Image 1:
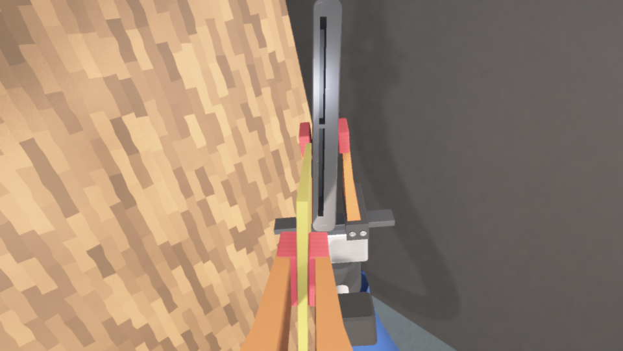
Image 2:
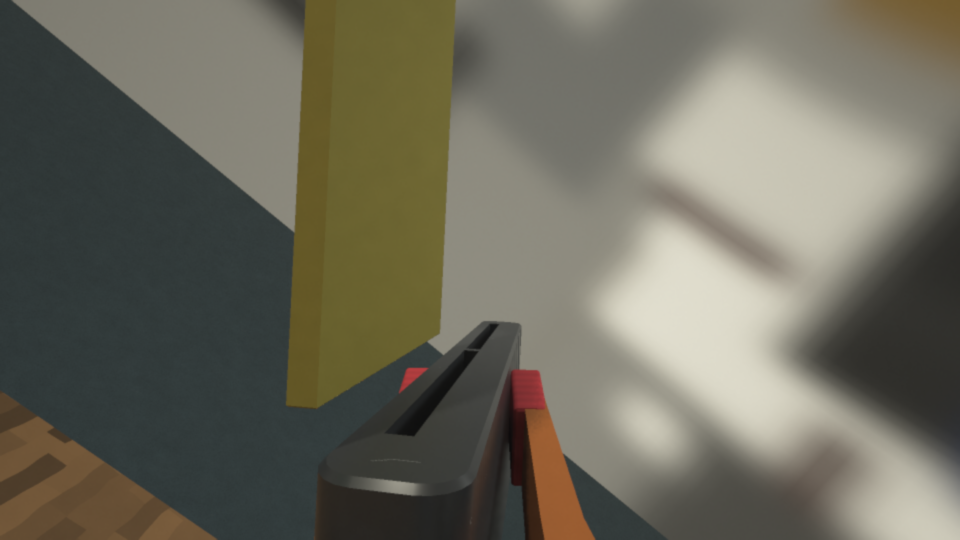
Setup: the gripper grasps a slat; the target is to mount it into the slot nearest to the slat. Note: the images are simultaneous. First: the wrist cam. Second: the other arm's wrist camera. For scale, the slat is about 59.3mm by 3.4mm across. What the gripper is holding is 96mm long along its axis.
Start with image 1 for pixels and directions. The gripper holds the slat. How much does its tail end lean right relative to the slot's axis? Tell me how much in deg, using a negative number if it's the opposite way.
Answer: -0.4
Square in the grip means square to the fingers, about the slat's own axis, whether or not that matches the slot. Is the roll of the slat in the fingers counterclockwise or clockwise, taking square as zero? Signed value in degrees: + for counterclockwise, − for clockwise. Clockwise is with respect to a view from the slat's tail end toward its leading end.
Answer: 0.0
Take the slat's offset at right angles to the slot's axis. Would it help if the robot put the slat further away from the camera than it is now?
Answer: No
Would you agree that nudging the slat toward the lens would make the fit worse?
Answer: No
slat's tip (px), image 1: (308, 188)
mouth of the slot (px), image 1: (321, 174)
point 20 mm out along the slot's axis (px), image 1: (322, 184)
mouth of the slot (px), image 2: (448, 377)
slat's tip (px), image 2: (392, 356)
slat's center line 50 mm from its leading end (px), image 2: (406, 62)
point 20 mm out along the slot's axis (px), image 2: (454, 270)
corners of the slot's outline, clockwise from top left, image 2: (464, 350), (479, 351), (414, 436), (383, 433)
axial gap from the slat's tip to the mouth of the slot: 5 mm
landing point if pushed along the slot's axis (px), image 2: (391, 384)
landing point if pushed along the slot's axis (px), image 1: (308, 186)
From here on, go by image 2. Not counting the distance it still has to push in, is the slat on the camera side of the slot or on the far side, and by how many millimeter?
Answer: On the camera side, 6 mm.
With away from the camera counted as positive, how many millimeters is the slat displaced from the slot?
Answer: -6 mm
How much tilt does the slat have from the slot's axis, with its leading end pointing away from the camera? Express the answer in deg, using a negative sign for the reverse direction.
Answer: -0.1
